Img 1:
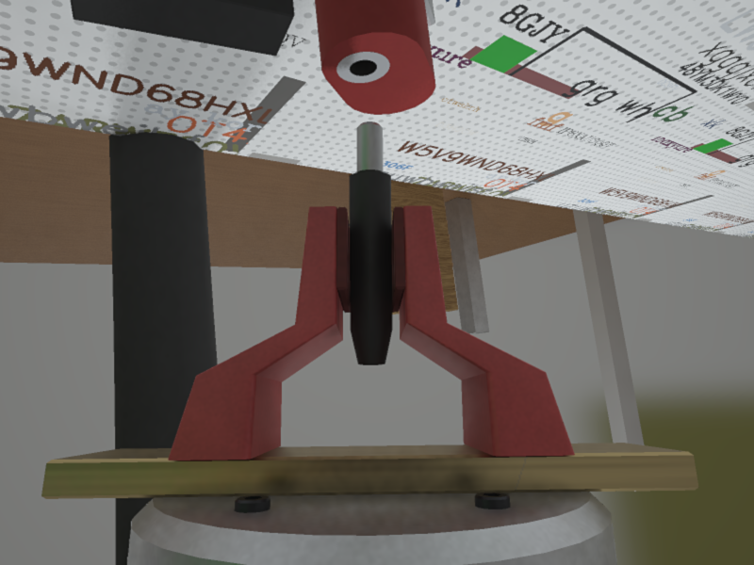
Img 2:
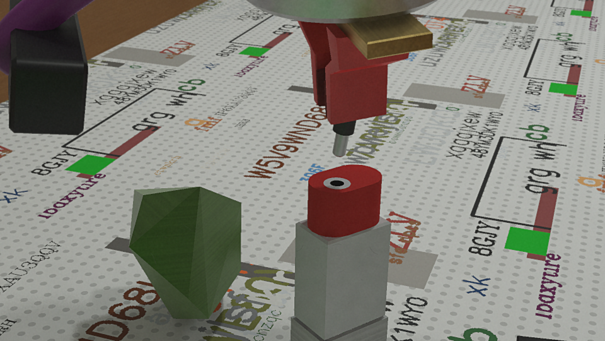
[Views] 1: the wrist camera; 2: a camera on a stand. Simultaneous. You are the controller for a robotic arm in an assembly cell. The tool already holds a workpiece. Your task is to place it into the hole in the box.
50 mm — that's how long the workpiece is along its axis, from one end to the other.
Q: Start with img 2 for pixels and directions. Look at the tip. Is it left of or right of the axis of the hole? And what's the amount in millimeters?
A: 0 mm
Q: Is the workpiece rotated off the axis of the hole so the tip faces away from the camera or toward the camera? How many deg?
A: 3° away
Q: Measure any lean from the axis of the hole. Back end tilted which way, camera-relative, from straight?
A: Toward the camera.
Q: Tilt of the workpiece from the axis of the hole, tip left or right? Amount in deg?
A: 8° left
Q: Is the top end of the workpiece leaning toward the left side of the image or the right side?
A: Right side
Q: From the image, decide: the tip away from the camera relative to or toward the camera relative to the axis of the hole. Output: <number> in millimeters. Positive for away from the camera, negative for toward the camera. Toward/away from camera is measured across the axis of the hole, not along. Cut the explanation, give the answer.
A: 0
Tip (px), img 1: [369, 124]
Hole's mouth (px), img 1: [363, 68]
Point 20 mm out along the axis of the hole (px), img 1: [373, 156]
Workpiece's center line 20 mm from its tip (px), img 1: [370, 219]
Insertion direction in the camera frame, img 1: [-0.11, -0.98, 0.15]
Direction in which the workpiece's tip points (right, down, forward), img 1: [-0.01, -1.00, 0.03]
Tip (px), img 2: [338, 154]
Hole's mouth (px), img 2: [337, 183]
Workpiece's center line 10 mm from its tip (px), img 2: [342, 133]
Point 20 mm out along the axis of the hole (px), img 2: [338, 138]
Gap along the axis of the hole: 13 mm
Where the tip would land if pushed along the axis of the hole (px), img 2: [337, 183]
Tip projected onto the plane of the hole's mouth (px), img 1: [363, 68]
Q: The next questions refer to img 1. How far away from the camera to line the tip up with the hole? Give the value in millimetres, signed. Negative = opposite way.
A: 0
